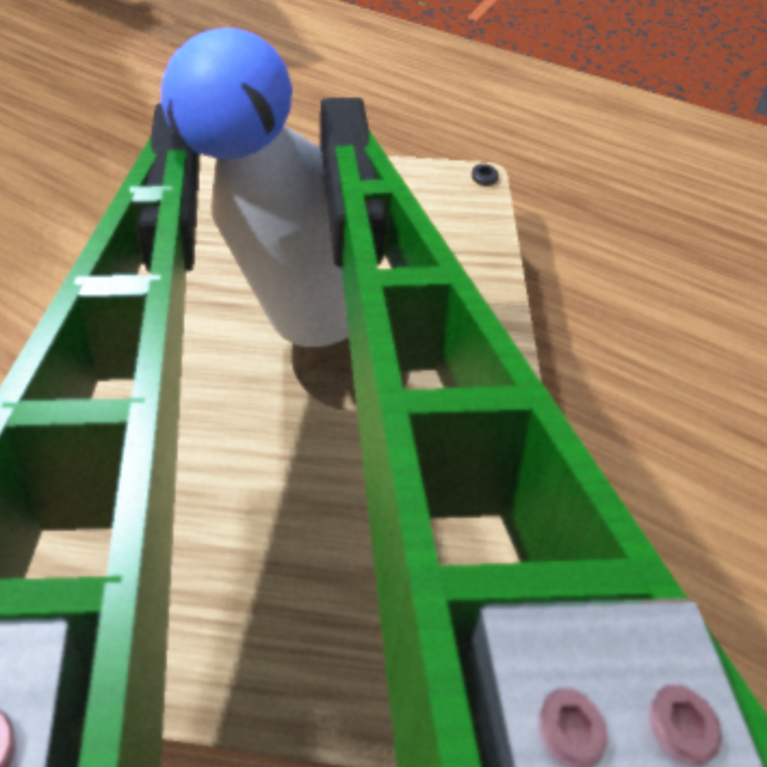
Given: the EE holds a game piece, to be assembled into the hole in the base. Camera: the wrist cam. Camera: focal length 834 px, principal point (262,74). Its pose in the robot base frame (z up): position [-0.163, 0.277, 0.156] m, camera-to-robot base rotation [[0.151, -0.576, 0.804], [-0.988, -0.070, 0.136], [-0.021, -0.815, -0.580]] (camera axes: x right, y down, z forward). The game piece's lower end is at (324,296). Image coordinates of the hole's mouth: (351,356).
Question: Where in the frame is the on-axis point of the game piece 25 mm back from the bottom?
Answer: (281,205)
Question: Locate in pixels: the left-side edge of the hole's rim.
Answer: (291,351)
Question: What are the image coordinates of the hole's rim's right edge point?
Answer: (411,361)
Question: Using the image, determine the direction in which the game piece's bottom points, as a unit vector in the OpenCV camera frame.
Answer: [0.34, 0.77, 0.54]
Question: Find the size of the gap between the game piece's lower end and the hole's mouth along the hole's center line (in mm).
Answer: 11.4
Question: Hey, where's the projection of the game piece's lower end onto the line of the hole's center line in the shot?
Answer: (353,318)
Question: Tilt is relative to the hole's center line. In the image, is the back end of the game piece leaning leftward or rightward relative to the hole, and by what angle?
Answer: Leftward, 19°
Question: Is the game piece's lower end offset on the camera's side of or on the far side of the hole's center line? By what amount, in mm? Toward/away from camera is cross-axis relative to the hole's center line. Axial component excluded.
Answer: 4.6 mm to the far side
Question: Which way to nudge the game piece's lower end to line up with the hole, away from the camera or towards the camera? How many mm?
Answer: 4.6 mm towards
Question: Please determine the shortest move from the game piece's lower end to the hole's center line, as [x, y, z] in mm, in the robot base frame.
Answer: [-4.4, -5.7, 0.0]
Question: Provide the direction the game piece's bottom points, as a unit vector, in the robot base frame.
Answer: [0.04, -0.32, -0.95]
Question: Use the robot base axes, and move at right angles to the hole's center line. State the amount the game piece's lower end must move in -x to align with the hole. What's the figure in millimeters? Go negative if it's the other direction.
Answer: 4.4
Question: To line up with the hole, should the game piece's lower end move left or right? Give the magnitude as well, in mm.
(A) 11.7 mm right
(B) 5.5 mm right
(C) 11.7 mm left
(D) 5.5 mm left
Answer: B
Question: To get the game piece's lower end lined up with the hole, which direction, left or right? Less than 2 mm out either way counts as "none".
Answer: Right
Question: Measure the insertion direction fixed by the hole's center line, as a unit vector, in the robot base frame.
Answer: [0.00, 0.00, -1.00]
